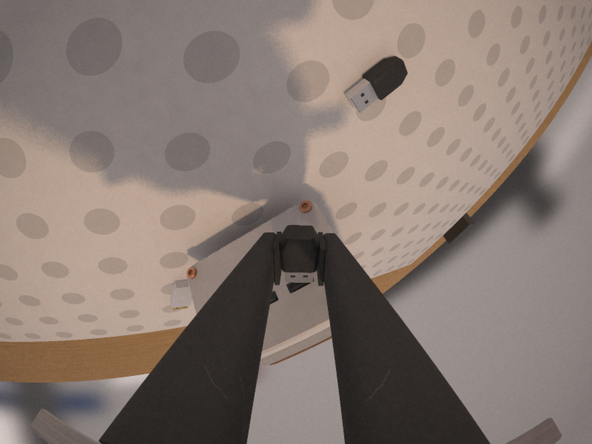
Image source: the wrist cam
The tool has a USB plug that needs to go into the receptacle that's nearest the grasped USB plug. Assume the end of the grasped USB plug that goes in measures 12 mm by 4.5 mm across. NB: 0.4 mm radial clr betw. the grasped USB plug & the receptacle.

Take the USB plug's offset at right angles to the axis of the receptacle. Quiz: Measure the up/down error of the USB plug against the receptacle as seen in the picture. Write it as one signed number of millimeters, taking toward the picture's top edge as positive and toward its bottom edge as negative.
+1 mm
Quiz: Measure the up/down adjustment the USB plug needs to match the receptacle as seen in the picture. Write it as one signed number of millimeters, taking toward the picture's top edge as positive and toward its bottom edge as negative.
-1 mm
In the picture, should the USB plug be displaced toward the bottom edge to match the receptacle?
Yes
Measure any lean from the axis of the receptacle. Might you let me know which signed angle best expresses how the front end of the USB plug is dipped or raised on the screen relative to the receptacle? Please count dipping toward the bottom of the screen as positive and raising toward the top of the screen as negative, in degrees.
+16°
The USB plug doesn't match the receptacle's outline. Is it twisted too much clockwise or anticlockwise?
clockwise
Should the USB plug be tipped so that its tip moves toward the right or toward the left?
Its tip should move toward the right.
